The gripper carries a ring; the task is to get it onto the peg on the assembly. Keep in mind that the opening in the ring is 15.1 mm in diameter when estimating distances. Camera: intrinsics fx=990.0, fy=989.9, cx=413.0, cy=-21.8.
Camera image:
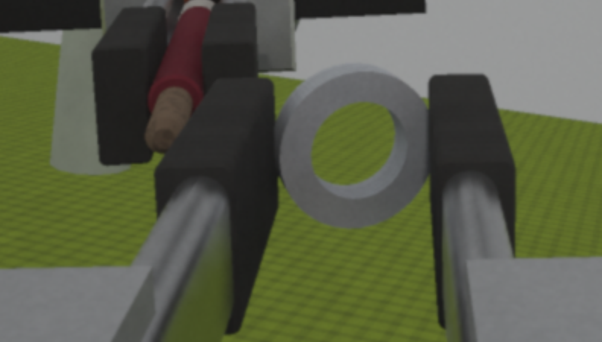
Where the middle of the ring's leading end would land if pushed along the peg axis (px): (347, 132)
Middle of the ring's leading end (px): (349, 138)
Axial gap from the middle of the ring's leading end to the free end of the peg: 3.0 mm
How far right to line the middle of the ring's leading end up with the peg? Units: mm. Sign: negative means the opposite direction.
-28.5
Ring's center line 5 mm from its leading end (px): (358, 148)
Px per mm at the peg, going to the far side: 6.2
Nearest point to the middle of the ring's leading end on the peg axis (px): (162, 144)
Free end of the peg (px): (164, 138)
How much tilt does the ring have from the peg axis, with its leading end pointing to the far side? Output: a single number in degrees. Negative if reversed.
1
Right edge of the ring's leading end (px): (422, 133)
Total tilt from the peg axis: 11 degrees
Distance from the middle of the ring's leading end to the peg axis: 28.5 mm
